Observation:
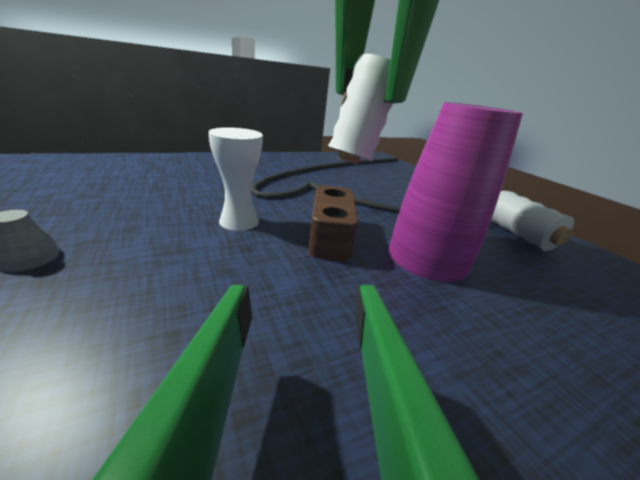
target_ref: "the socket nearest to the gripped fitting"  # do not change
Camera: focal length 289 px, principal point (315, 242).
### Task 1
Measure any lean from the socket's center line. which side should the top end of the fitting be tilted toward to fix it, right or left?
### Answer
left
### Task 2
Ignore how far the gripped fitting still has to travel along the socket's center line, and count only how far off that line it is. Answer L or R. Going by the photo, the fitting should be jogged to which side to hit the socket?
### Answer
L
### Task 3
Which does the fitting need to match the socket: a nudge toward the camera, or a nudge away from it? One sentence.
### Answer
It needs a nudge away from the camera.
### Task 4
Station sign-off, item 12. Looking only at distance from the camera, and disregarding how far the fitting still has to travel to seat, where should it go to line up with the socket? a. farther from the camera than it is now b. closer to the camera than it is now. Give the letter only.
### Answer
a
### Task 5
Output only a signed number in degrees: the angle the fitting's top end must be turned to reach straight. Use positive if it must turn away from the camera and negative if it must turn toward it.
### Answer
-14
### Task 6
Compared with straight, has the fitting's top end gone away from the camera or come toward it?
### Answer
Away
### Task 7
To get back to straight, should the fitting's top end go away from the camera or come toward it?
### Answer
Toward
